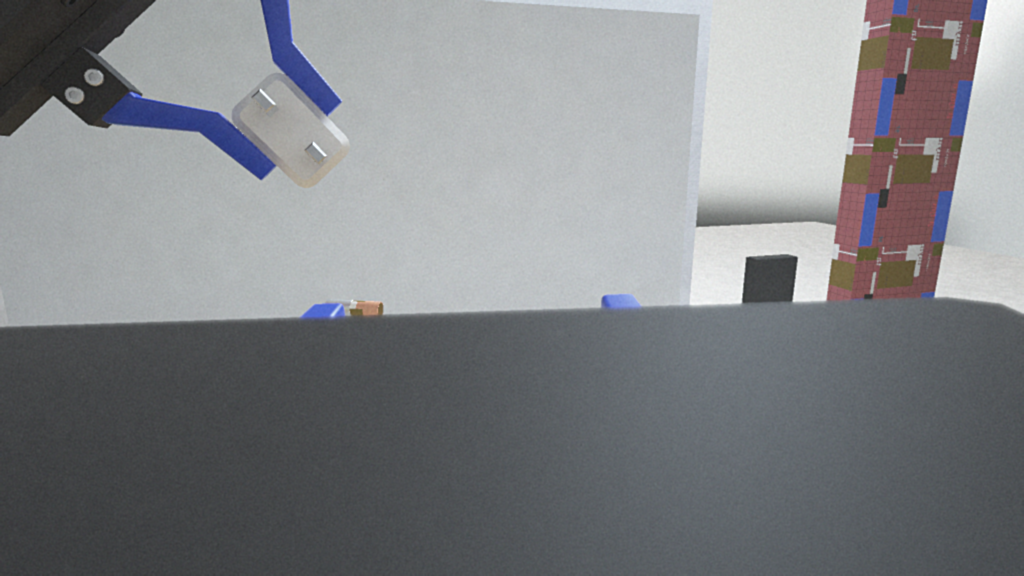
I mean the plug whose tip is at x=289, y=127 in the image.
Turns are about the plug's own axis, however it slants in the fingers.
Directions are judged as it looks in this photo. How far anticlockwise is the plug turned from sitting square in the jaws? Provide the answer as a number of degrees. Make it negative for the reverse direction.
-1
